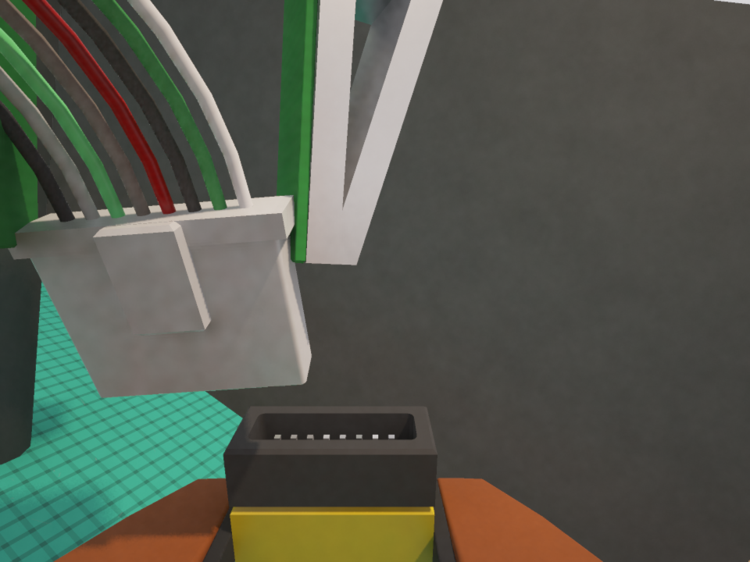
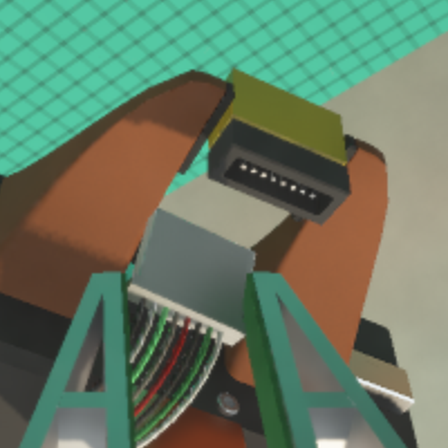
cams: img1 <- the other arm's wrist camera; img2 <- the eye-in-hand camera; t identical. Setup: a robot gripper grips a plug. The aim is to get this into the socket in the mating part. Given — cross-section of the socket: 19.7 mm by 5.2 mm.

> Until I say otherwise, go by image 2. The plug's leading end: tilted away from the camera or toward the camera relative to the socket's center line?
Toward

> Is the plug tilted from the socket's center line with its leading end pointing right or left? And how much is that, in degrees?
10° right

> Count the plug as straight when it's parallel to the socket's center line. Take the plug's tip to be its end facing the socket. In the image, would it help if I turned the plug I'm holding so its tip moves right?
No

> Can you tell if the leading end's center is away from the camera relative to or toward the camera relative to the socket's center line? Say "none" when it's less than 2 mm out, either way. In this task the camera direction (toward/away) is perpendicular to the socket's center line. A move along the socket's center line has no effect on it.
none

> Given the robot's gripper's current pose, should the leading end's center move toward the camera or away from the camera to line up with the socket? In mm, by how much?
1.3 mm toward

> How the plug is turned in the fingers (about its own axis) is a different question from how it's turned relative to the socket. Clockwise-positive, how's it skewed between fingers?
+21°

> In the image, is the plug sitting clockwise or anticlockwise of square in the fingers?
clockwise
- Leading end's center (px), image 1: (211, 377)
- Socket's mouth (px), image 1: (334, 425)
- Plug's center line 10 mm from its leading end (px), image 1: (180, 284)
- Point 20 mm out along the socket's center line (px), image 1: (329, 265)
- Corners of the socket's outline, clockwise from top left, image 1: (259, 413), (413, 413), (417, 439), (246, 439)
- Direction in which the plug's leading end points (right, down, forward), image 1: [0.07, 0.89, 0.45]
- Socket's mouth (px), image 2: (278, 187)
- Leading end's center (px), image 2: (202, 235)
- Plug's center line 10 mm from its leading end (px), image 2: (190, 283)
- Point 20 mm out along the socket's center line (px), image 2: (282, 271)
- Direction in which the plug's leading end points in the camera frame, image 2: [0.27, -0.76, 0.59]
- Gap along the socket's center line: 10.8 mm
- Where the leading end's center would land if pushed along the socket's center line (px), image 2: (203, 192)
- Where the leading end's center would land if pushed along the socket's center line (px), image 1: (222, 471)

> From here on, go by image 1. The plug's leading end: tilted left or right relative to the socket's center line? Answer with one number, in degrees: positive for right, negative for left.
7

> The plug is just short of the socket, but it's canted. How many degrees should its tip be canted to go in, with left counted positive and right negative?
+7°
